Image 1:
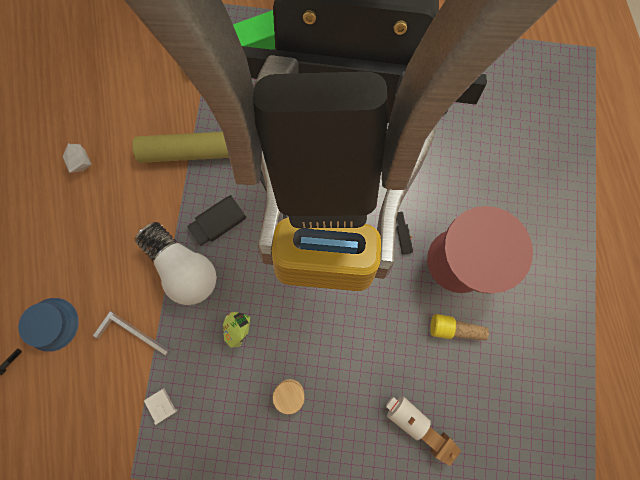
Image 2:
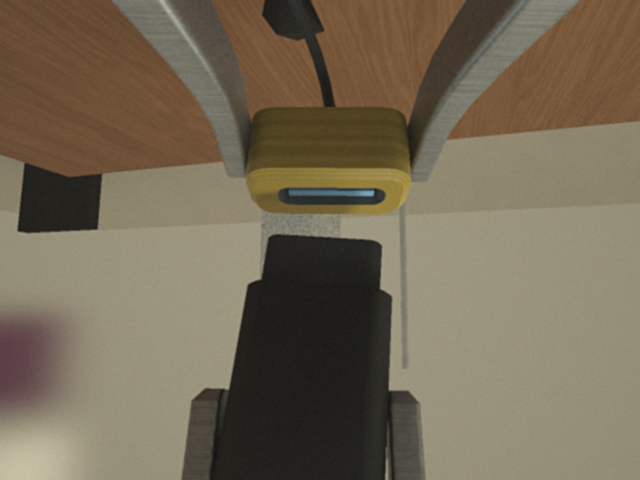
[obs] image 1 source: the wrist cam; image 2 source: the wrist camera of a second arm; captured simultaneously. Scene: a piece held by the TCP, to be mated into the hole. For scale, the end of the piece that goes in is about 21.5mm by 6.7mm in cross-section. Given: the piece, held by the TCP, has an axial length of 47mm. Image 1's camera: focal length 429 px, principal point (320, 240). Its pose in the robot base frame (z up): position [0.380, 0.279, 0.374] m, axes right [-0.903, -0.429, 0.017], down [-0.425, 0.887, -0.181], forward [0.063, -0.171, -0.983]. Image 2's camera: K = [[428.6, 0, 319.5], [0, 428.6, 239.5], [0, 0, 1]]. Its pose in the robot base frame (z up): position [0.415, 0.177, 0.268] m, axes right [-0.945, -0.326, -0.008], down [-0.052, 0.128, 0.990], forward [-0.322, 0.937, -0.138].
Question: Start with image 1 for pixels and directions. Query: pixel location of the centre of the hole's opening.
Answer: (329, 241)
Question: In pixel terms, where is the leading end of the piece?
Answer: (328, 217)
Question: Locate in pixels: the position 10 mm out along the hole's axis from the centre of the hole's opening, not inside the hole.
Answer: (331, 225)
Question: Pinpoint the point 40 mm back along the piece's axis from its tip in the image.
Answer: (321, 117)
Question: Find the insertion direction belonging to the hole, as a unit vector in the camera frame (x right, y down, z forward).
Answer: [-0.04, 0.44, 0.90]
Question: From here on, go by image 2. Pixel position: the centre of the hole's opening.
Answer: (331, 196)
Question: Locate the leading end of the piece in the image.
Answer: (324, 243)
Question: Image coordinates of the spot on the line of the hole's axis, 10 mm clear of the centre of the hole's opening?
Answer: (330, 241)
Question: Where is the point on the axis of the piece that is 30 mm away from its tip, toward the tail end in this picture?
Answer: (306, 414)
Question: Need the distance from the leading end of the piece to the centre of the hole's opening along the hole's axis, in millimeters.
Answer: 11 mm
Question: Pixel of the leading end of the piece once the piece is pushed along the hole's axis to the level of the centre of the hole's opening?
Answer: (325, 192)
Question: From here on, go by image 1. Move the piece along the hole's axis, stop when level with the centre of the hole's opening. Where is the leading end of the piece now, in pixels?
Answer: (326, 235)
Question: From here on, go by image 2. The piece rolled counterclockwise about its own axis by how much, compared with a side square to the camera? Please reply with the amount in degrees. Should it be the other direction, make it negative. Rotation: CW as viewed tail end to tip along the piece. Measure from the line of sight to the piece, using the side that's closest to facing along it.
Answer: 7
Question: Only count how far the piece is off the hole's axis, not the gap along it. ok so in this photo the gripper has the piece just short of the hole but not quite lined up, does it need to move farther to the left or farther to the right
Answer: farther to the right
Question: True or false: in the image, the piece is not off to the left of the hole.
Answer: False
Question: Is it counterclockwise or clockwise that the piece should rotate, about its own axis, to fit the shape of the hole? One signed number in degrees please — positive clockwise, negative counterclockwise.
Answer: 4
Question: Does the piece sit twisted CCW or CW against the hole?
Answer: It sits twisted 4° CCW.
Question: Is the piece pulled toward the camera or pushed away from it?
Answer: pulled
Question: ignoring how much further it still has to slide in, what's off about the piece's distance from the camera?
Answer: it's too close
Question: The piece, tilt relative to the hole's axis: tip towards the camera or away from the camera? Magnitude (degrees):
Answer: 0°
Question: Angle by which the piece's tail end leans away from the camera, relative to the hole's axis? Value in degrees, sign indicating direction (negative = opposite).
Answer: 0
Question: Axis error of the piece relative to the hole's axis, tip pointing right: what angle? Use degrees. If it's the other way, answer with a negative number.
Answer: 5
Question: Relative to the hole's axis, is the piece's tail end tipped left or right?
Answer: Left
